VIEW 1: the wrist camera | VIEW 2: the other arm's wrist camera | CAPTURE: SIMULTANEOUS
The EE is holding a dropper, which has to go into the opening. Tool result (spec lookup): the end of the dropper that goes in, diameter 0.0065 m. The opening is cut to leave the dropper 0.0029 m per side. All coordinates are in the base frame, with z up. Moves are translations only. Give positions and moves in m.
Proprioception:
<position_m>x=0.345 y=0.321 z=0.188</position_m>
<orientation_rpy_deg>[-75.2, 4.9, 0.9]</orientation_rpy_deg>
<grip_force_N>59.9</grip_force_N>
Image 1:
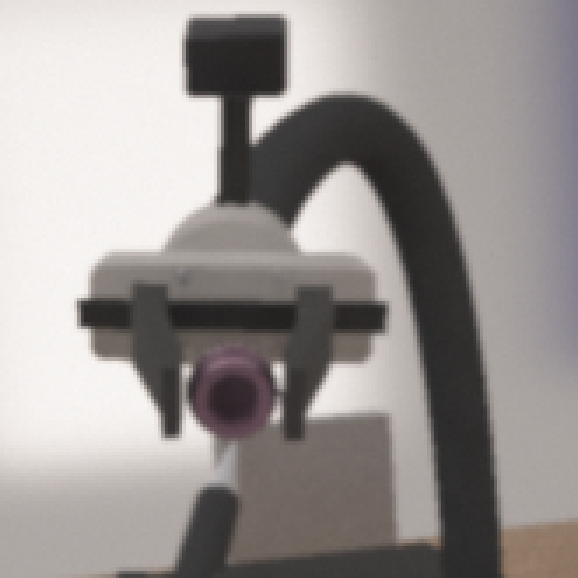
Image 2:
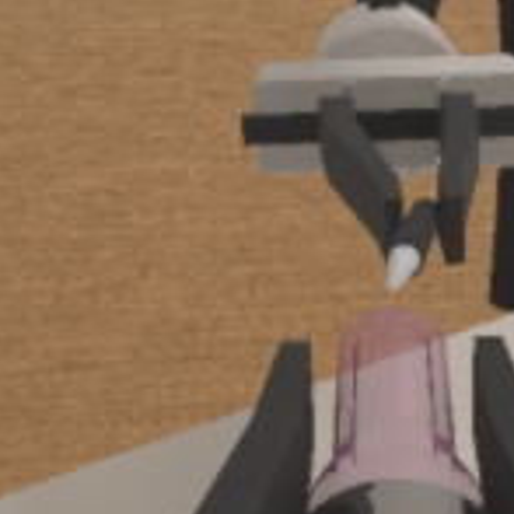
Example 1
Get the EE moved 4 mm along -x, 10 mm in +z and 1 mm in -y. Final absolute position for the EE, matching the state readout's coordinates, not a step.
x=0.341 y=0.320 z=0.198
